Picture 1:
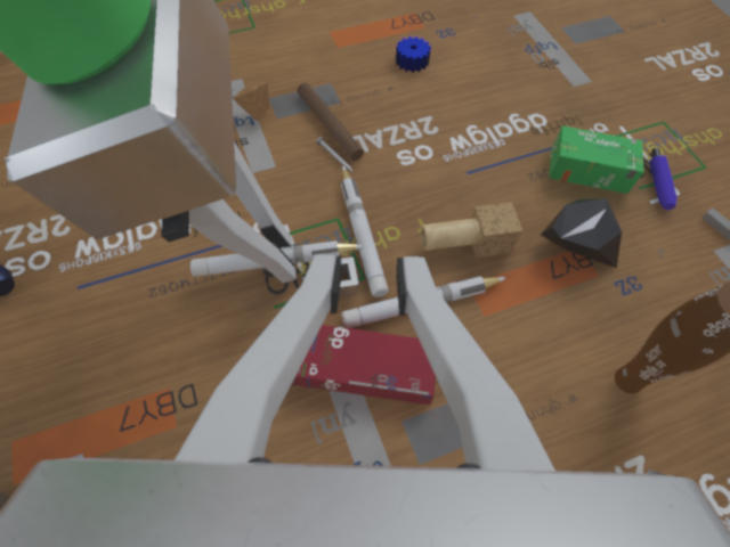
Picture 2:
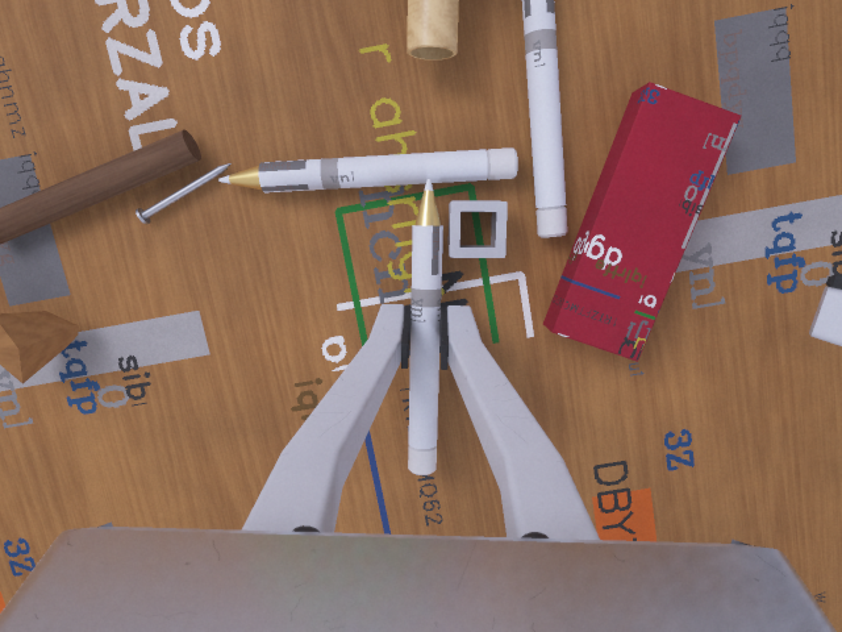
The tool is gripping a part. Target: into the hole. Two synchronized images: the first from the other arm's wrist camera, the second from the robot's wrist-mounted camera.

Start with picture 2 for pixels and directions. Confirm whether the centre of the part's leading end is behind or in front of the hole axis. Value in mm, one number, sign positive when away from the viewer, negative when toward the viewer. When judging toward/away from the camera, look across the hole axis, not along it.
0.5
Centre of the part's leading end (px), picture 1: (362, 246)
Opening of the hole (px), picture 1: (423, 237)
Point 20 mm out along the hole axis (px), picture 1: (392, 241)
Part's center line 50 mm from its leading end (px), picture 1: (281, 256)
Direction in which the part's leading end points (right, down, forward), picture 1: [0.99, -0.13, 0.10]
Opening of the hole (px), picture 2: (432, 53)
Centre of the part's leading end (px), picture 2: (428, 178)
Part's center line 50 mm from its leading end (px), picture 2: (425, 326)
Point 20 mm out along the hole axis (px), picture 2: (430, 118)
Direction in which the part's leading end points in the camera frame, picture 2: [0.02, -0.98, -0.17]
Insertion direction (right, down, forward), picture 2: [0.02, -0.98, -0.17]
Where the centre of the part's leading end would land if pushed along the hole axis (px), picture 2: (432, 53)
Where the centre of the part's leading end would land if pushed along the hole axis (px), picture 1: (423, 238)
